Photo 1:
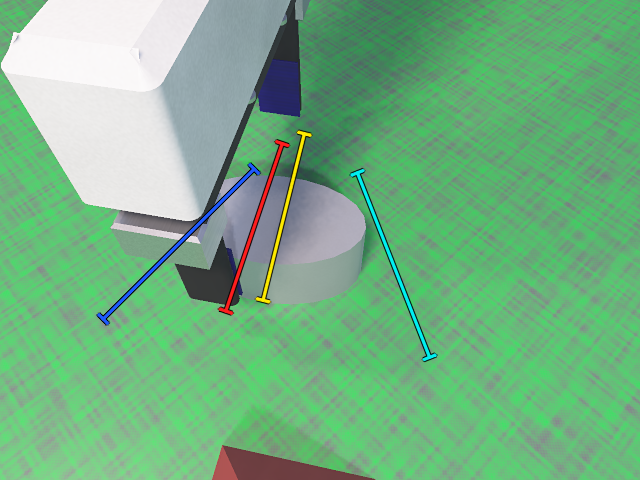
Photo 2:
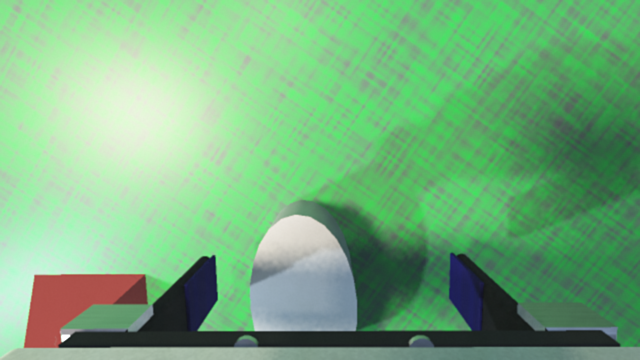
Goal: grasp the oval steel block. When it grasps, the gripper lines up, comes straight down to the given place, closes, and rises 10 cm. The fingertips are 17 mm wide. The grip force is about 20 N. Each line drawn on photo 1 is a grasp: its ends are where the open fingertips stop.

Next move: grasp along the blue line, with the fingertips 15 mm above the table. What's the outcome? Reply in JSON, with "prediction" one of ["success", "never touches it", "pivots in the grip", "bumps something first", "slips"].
{"prediction": "slips"}
